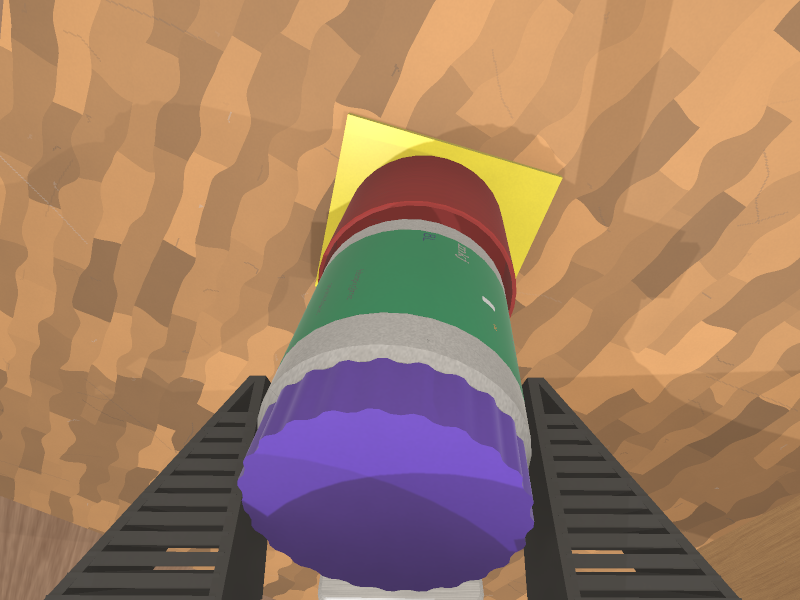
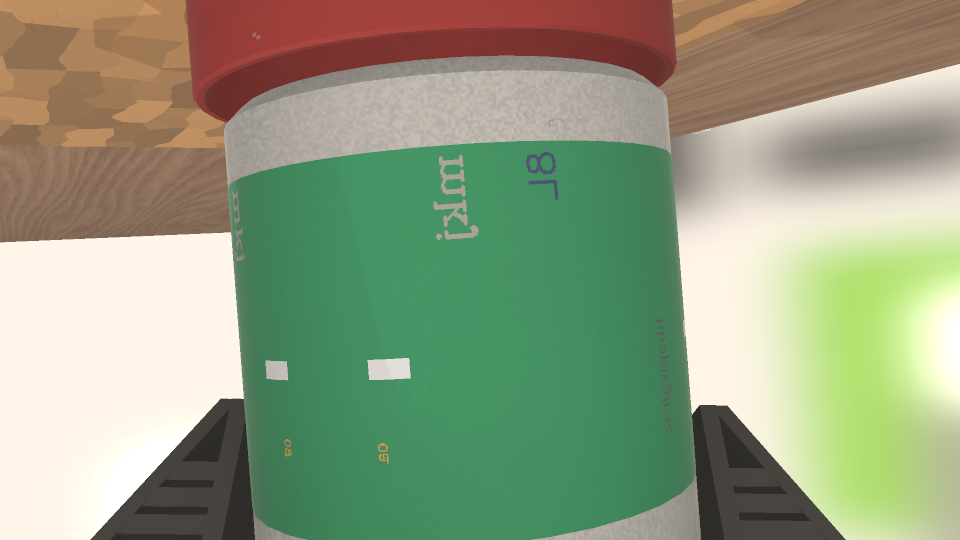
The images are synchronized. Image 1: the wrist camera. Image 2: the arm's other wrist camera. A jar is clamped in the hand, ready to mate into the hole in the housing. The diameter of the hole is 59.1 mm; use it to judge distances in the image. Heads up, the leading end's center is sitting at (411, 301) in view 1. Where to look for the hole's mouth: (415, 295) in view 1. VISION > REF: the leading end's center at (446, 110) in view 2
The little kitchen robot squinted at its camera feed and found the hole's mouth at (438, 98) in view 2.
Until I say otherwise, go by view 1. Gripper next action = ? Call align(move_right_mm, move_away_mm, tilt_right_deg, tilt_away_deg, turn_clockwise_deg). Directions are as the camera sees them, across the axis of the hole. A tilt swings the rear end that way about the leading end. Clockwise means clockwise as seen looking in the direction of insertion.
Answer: align(0.8, -1.1, 0, 0, 0)

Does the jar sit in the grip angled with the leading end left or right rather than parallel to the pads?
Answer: right
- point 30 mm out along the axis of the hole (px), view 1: (407, 357)
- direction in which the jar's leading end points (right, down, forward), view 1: [0.09, -0.54, 0.84]
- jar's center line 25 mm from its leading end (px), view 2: (461, 300)
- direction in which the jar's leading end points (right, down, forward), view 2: [-0.08, -1.00, 0.00]
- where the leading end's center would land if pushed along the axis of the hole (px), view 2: (445, 95)
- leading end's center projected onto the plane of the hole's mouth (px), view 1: (412, 298)
